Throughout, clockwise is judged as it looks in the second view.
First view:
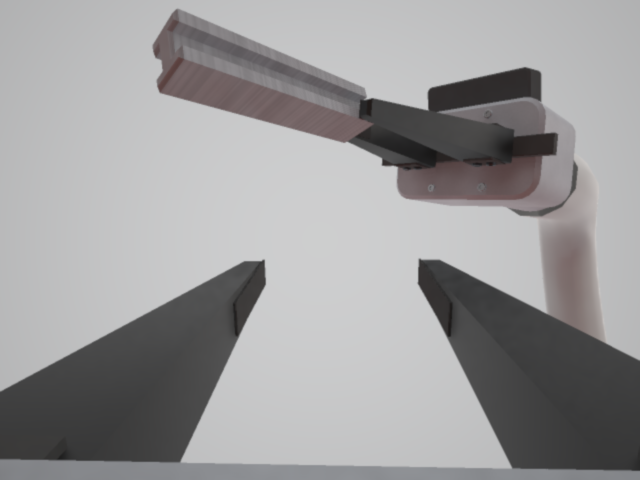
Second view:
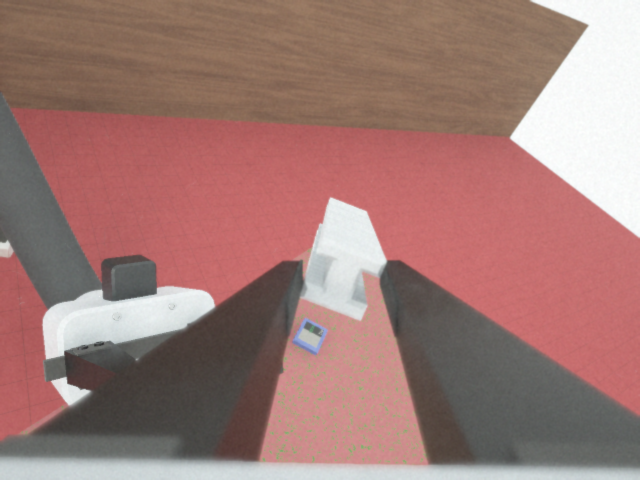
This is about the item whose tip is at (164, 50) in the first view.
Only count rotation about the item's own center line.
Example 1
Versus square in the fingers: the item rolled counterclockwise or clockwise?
clockwise
